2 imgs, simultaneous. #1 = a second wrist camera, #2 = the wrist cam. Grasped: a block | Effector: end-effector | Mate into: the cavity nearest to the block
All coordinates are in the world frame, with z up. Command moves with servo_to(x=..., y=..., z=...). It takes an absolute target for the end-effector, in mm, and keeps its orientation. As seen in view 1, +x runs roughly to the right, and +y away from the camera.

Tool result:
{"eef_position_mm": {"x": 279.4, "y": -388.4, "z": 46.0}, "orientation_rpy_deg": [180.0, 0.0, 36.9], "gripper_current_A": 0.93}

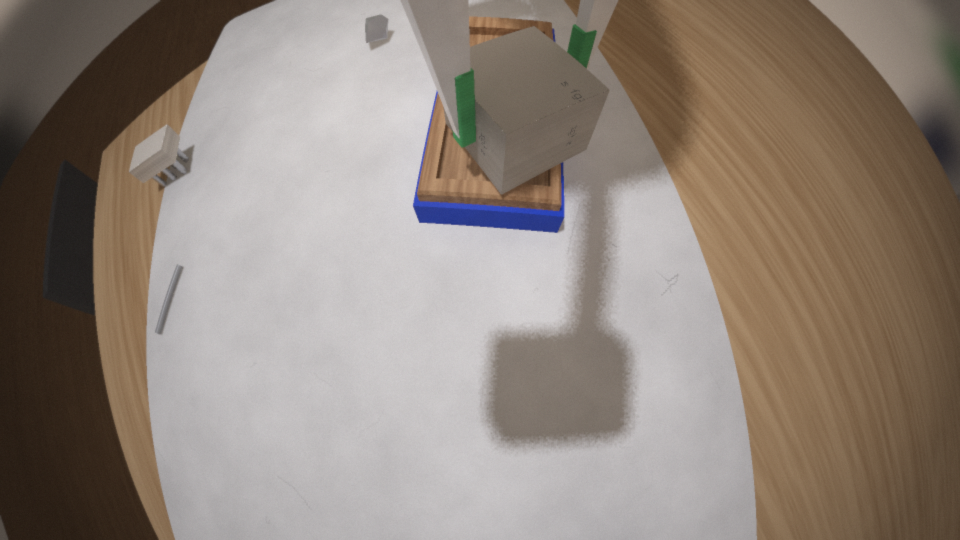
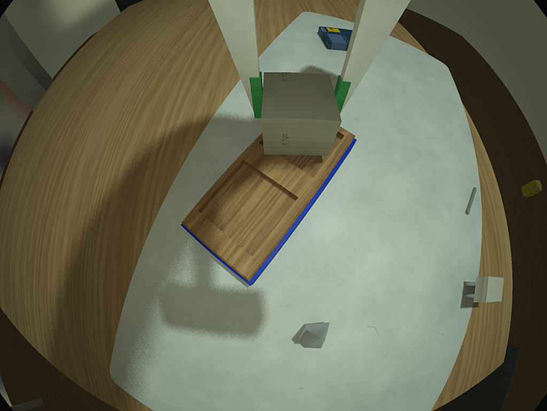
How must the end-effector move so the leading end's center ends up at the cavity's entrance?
servo_to(x=270.5, y=-388.1, z=42.6)
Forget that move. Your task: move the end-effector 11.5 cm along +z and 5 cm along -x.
servo_to(x=229.4, y=-388.4, z=161.0)
